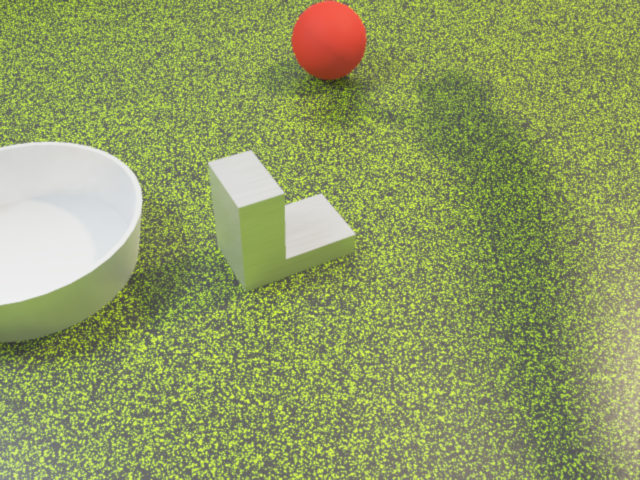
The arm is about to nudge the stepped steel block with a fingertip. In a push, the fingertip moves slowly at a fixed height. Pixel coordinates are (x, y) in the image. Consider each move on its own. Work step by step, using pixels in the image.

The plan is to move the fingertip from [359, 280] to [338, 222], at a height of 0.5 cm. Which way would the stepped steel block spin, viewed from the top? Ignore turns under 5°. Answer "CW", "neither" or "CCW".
Center of mass: [266, 225]
Looking along the push, its line passes 5.6 cm right of the center of mass.
Pushing on the right turns it counterclockwise.
Answer: CCW

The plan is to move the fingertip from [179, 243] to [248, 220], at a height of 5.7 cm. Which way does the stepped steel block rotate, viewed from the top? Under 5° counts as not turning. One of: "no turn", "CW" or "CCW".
Center of mass: [266, 225]
Looking along the push, its line passes 2.1 cm right of the center of mass.
Pushing on the right turns it counterclockwise.
Answer: CCW
